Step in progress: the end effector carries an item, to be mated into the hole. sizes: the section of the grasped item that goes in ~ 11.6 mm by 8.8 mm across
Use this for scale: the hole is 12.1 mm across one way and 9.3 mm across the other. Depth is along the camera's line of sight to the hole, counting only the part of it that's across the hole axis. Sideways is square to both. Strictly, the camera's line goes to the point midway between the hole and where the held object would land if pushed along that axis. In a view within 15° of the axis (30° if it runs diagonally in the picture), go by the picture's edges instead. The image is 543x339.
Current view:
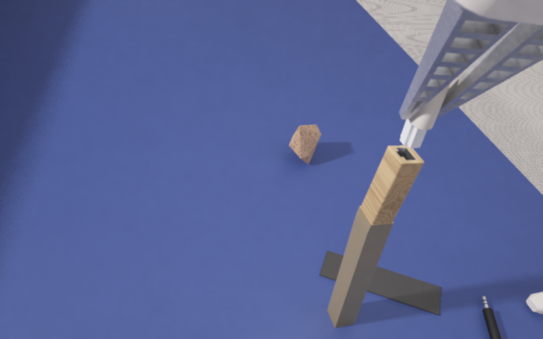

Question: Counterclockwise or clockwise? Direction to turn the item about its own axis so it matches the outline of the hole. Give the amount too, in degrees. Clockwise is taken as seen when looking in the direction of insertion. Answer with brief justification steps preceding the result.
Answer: Across its leading end, its midline runs from x=403, y=142 to x=416, y=141
Matched to the hole, that would run from x=403, y=143 to x=416, y=141
So it's rolled about 1° clockwise
So: 1° counterclockwise

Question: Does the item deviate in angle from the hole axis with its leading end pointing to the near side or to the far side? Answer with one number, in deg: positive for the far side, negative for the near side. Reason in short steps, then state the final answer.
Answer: If it were straight, the item would be seen about 62° from end-on
It's seen about 57° from end-on
Its back end leans 62 - 57 = 5° to the near side, so its leading end points to the far side
So: 5

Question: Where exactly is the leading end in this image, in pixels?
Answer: x=409, y=142

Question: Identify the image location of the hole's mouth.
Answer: x=406, y=153

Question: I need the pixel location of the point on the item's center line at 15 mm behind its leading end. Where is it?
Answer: x=418, y=121

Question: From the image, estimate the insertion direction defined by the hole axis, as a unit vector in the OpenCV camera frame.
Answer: [-0.19, 0.77, 0.61]

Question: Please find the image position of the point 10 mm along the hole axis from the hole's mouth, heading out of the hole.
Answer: x=412, y=140

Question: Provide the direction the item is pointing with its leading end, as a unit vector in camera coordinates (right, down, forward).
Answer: [-0.09, 0.76, 0.65]

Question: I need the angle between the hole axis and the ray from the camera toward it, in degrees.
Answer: 60

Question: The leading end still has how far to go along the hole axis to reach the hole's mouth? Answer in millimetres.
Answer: 8.7 mm

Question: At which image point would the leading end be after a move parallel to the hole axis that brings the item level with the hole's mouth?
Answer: x=404, y=153

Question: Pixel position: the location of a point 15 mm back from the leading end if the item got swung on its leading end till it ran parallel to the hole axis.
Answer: x=420, y=120
